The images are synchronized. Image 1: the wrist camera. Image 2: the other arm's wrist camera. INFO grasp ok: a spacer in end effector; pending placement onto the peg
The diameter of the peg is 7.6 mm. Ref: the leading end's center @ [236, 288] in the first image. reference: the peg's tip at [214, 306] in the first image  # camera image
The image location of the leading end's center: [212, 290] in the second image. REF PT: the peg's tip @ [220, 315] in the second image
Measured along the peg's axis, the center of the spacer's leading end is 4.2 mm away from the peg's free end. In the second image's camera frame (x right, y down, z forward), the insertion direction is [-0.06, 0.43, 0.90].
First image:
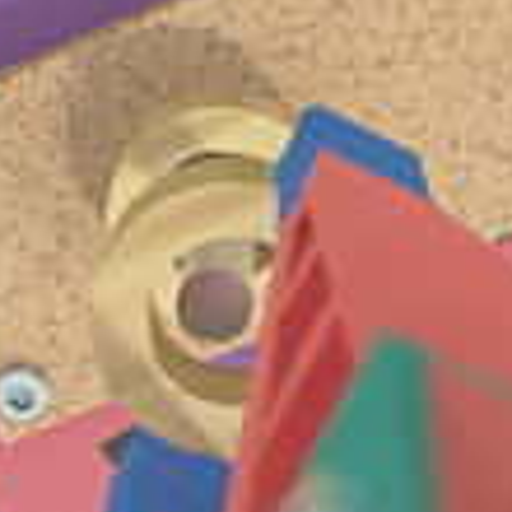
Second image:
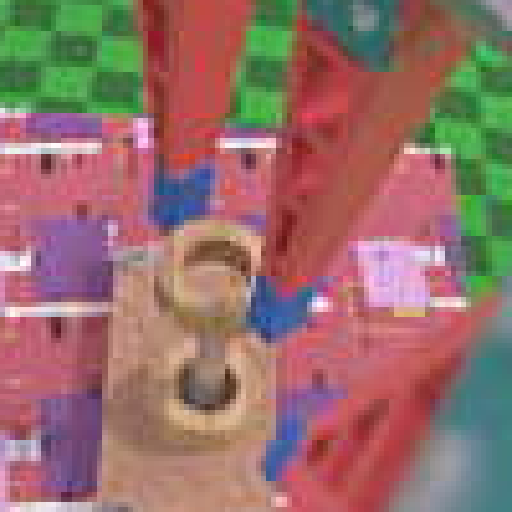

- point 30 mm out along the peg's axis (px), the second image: [237, 228]
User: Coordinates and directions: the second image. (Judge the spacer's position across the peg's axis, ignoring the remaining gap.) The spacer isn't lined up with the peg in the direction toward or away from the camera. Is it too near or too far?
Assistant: Too far
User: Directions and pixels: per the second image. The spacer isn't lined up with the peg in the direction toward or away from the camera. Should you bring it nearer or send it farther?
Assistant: Nearer
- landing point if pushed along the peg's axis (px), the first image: [237, 273]
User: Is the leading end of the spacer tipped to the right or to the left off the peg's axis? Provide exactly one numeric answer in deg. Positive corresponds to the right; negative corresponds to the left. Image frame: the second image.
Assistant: 0.1
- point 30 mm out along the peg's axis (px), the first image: [203, 440]
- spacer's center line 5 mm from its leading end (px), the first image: [235, 307]
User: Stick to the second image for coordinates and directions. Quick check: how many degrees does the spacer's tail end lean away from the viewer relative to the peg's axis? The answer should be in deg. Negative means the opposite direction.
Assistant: 0.1
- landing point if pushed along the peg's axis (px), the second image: [210, 302]
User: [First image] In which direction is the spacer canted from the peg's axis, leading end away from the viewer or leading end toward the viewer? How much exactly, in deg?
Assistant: 0.2 deg away
